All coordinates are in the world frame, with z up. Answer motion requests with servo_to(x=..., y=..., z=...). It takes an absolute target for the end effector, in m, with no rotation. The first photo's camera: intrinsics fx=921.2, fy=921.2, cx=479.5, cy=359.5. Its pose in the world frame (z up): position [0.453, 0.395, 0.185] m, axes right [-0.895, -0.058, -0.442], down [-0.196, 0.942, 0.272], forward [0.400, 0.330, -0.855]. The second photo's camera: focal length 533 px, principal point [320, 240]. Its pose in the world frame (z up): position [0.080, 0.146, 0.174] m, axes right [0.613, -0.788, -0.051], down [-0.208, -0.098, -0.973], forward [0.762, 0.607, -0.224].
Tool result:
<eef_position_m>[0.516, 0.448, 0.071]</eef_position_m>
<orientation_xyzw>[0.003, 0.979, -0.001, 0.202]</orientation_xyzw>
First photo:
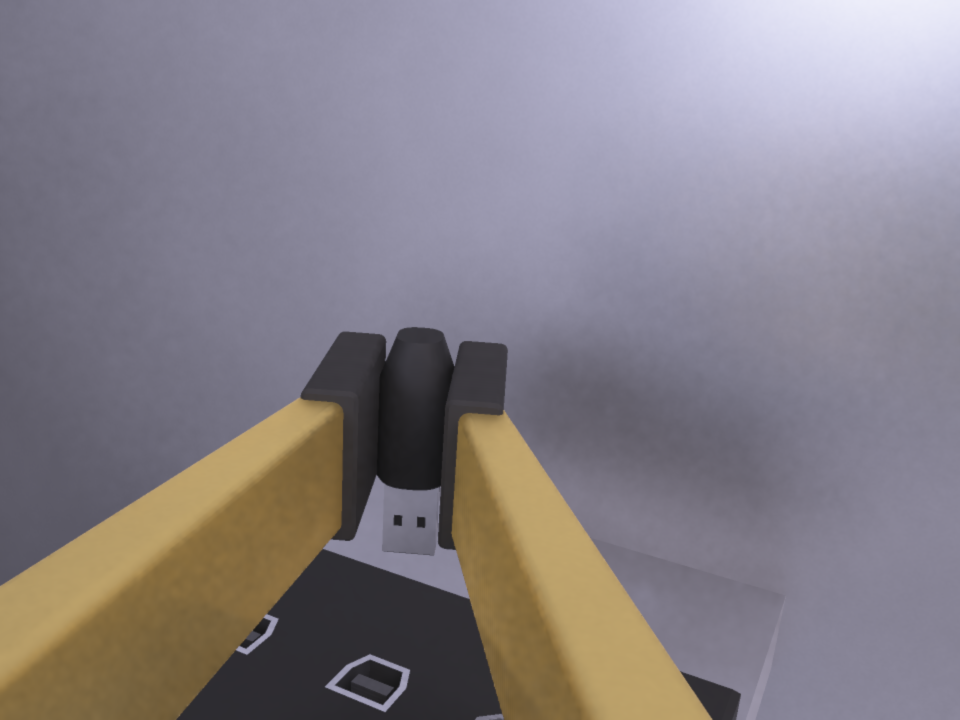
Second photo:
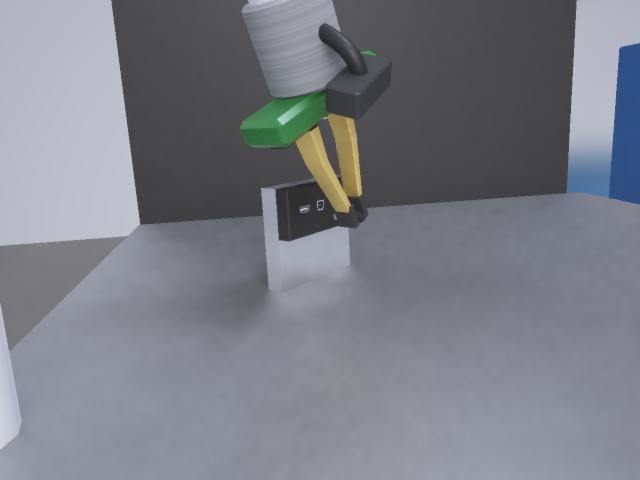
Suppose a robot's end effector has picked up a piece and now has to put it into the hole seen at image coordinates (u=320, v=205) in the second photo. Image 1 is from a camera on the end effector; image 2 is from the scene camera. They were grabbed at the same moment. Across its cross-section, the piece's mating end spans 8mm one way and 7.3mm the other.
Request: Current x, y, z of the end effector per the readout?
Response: [0.516, 0.448, 0.071]

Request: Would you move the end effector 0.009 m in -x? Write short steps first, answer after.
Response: Now at [0.516, 0.448, 0.071]
Move by [-0.009, 0.000, 0.000]
x: 0.516 - 0.009 = 0.507
y: 0.448 + 0.000 = 0.448
z: 0.071 + 0.000 = 0.071
So: servo_to(x=0.507, y=0.448, z=0.071)
